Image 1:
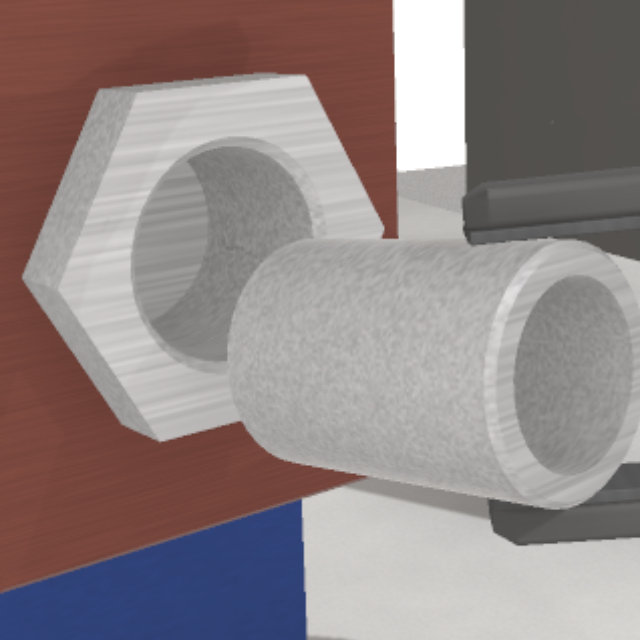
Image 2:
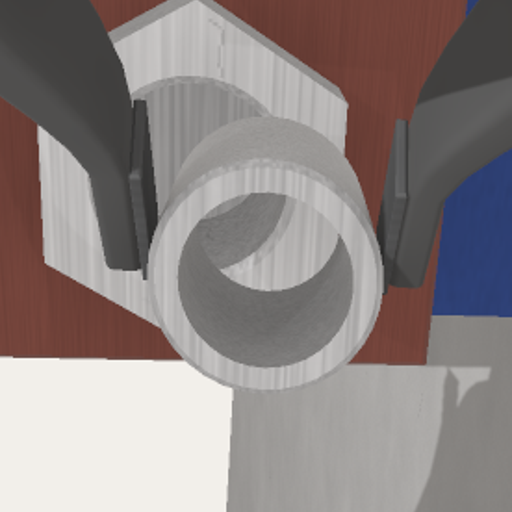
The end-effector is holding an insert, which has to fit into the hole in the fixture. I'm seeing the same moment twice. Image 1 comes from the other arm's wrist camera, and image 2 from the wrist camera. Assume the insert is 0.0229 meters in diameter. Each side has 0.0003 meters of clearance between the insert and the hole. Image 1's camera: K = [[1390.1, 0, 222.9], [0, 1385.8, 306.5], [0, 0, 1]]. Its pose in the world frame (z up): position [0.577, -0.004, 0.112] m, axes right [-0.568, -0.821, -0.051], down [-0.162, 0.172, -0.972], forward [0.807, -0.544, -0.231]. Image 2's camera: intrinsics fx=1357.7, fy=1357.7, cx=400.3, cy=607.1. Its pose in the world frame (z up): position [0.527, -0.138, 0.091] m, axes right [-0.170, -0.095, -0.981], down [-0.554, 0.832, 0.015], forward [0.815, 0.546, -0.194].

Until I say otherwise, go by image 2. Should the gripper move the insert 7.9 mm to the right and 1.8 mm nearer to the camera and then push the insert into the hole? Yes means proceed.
No. That move goes the wrong way. Tilt the insert's tail end 4° to the right and 8° further from the camera, pivoting on its leading end. Shift the insert 7.9 mm to the left and 1.8 mm nearer to the camera. Then push it straight in.
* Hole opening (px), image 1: (233, 256)
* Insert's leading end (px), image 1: (312, 351)
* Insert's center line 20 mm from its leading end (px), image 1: (467, 365)
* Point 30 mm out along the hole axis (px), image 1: (425, 300)
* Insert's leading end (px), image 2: (268, 218)
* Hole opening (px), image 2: (194, 184)
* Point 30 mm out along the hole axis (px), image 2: (207, 269)
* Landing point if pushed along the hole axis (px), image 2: (259, 185)
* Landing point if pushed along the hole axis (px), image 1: (238, 328)
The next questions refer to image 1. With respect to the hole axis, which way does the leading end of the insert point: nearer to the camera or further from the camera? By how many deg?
4° nearer
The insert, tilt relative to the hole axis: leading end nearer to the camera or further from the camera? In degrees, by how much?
4° nearer
